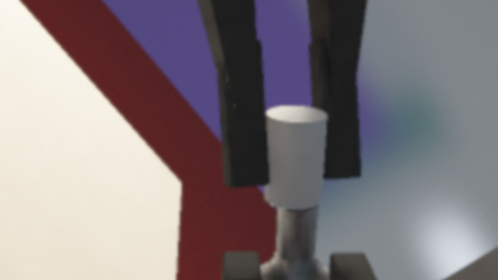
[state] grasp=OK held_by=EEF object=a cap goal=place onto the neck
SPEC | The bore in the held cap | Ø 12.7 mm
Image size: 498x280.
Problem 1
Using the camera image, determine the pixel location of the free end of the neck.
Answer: (298, 203)
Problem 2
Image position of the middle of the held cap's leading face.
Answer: (292, 198)
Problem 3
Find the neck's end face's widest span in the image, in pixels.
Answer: 40
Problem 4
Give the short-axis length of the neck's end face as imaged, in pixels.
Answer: 17
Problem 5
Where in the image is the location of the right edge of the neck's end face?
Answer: (318, 204)
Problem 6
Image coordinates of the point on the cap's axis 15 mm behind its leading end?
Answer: (295, 146)
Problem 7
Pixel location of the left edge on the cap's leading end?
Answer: (264, 196)
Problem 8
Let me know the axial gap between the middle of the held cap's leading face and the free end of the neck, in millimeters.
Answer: 2
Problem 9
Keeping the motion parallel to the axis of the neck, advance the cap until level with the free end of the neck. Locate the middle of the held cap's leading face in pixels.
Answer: (292, 203)
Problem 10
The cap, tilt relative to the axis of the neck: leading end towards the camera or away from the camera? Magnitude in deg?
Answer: 0 degrees
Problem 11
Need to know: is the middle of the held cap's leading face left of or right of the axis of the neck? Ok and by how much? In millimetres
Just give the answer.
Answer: 2 mm left
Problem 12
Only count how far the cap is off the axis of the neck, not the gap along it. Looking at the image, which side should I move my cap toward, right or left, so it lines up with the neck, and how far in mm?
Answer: Right, 2 mm
